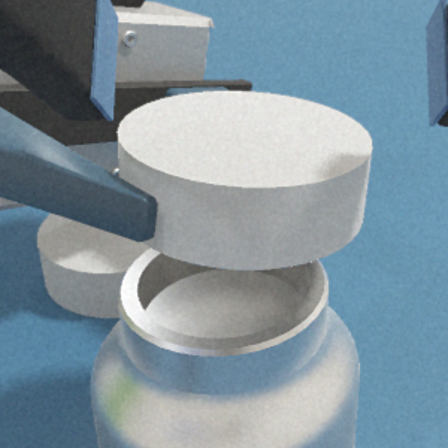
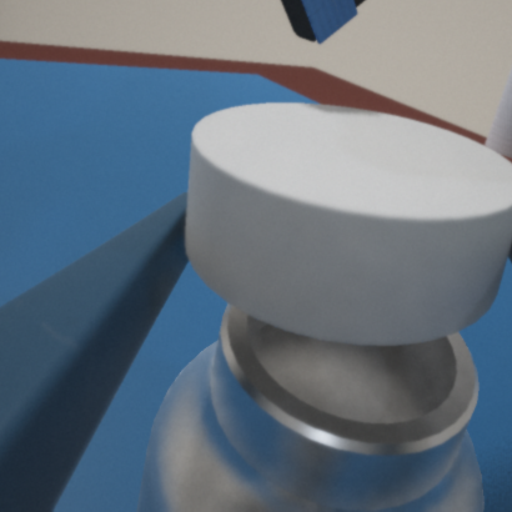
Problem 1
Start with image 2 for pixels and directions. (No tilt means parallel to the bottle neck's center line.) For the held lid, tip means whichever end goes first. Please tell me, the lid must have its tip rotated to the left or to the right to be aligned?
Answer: To the left.

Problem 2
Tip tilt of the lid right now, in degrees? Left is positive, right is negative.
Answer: -5°

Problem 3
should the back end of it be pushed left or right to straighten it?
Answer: right

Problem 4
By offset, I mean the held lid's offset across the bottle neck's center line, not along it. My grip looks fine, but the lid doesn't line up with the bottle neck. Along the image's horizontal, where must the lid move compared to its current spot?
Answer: To the right of it.
